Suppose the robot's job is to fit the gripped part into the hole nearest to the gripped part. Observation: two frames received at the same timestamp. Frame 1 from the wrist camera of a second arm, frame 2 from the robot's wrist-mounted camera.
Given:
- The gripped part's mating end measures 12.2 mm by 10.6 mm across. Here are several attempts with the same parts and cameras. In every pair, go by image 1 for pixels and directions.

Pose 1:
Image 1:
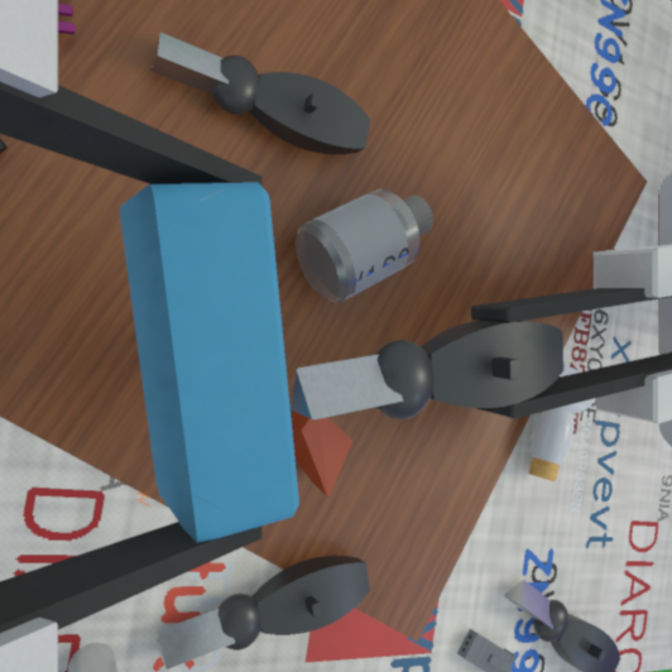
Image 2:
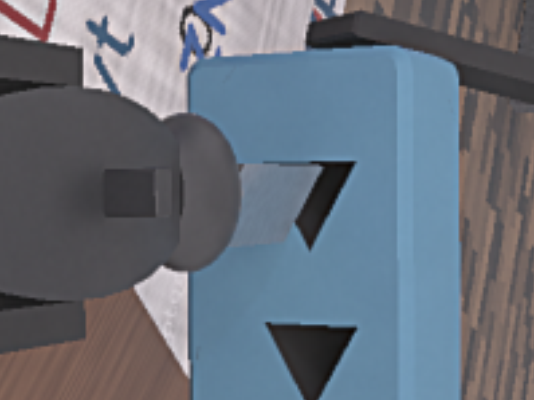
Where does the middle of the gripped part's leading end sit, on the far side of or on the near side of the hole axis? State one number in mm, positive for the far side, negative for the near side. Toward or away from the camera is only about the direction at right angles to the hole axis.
0.0

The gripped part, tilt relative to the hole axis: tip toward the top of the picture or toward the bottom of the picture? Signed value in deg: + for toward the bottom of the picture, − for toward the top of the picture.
0

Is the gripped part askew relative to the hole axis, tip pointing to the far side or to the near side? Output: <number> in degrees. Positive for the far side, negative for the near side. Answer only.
0

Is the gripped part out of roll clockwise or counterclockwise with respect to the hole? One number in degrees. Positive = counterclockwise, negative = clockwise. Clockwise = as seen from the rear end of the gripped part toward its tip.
0

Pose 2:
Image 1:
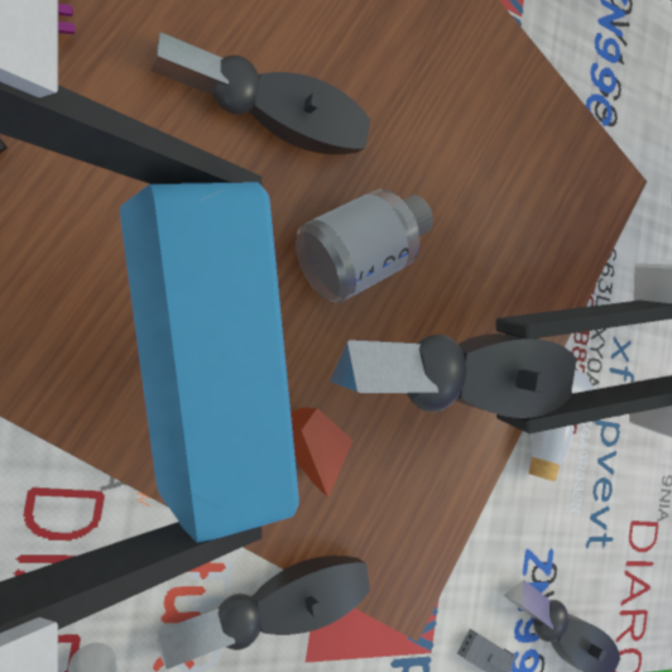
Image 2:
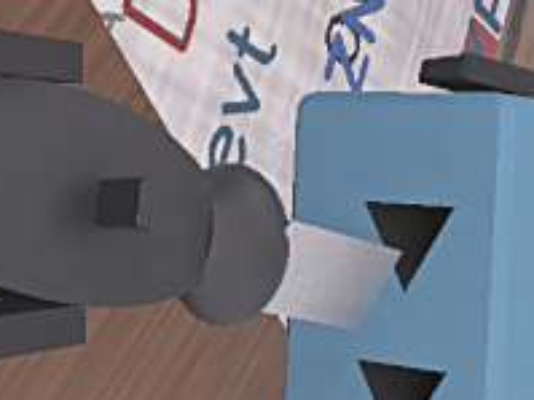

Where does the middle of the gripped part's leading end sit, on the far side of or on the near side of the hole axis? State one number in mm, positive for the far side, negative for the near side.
-4.7

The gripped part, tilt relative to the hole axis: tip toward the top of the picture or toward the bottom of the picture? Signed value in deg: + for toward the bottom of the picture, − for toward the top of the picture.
-9

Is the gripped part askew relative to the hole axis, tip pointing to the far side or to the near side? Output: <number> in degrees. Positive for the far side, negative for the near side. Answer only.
-8

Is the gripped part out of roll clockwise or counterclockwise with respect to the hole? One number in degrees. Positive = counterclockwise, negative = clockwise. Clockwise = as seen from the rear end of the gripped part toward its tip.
3

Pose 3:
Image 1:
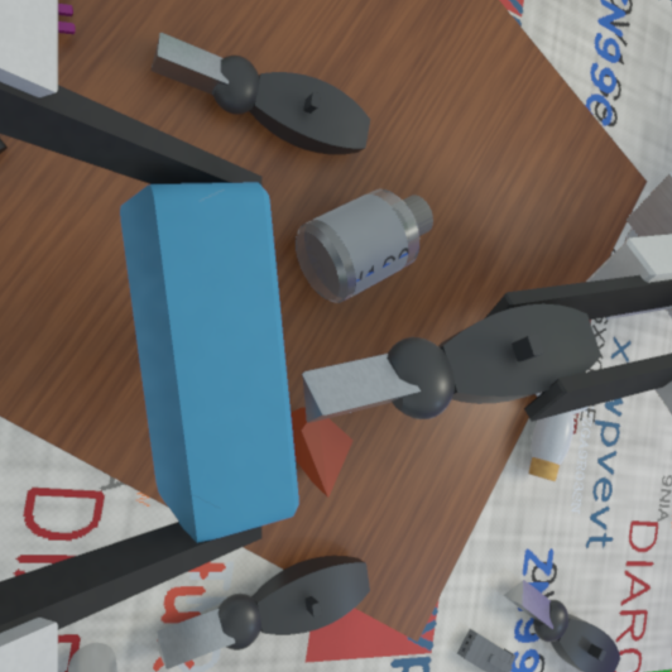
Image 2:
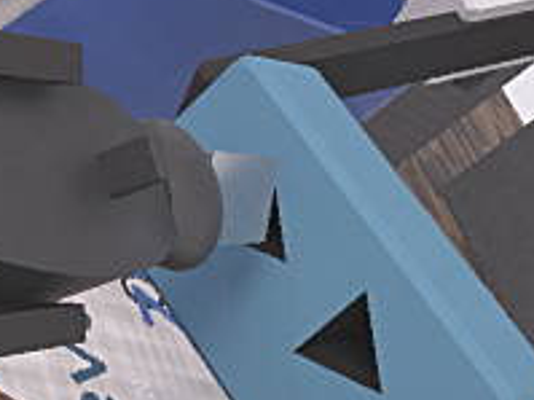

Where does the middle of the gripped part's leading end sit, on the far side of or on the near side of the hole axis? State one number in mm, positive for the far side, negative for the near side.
-4.9

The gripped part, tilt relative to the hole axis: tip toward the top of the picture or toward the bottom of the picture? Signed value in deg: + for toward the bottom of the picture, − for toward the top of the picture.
2

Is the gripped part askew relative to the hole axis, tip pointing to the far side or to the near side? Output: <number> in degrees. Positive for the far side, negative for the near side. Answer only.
5

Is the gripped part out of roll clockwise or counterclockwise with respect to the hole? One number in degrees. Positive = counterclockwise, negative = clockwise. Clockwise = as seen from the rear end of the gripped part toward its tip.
-21

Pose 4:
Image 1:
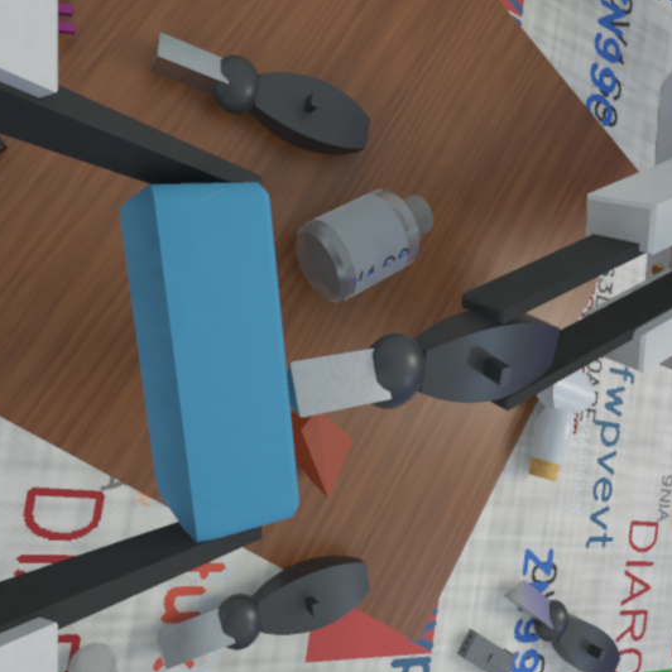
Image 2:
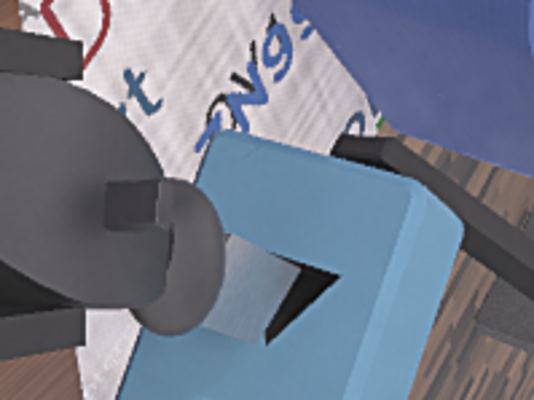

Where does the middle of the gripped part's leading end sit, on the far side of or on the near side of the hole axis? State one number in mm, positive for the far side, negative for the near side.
0.1

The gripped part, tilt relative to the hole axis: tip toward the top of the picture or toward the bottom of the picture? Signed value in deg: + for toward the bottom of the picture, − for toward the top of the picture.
0

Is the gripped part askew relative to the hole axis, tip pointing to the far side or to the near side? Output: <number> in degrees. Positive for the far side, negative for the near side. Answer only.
0

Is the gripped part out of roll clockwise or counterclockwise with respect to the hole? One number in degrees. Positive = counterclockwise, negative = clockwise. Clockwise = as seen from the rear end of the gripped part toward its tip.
18
